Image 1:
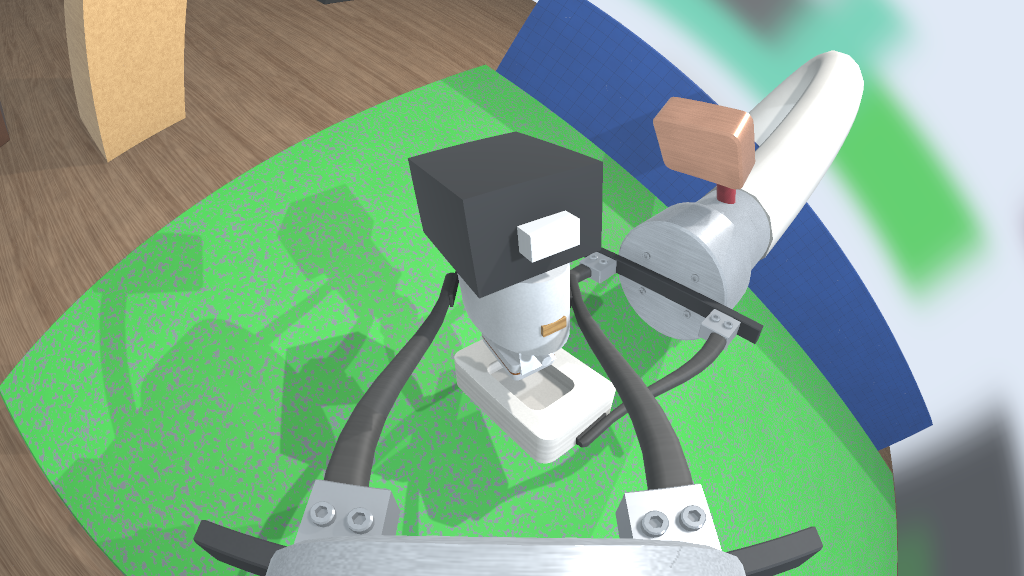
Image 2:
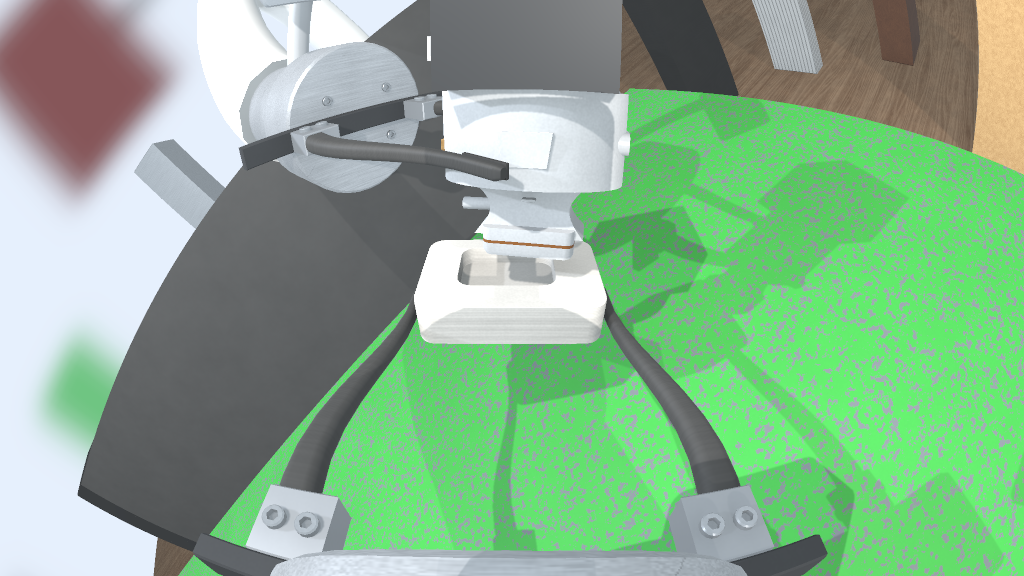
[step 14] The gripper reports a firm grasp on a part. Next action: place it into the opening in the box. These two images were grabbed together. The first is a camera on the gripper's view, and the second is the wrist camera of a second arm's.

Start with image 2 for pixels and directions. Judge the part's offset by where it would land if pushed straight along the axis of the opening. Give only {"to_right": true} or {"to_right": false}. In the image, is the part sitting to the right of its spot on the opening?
{"to_right": true}
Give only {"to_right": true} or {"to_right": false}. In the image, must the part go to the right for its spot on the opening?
{"to_right": false}
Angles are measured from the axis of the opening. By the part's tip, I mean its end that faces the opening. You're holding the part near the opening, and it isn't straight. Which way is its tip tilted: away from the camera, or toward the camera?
toward
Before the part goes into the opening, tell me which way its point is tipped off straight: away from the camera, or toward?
Toward
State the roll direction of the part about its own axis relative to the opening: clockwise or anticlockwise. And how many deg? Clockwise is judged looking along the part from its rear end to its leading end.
11° clockwise
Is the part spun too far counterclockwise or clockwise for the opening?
Clockwise
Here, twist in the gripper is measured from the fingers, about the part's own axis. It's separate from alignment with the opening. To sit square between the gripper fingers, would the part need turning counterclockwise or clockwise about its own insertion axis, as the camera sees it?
Clockwise
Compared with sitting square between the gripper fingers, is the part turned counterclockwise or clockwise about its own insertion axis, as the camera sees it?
Counterclockwise
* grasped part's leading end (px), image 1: (517,351)
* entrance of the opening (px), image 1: (530,376)
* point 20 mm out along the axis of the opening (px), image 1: (531,339)
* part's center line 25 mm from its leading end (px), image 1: (512,304)
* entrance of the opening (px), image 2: (506,265)
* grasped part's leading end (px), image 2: (530,245)
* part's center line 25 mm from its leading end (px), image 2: (532,175)
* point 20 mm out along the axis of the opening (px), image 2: (506,215)
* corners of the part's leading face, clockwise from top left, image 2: (497,233), (573,239), (570,260), (484,253)
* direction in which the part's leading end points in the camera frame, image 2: [0.00, 0.87, 0.49]
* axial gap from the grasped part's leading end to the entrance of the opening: 8 mm
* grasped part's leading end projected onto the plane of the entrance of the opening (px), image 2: (530,265)
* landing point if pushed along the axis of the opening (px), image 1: (517,365)
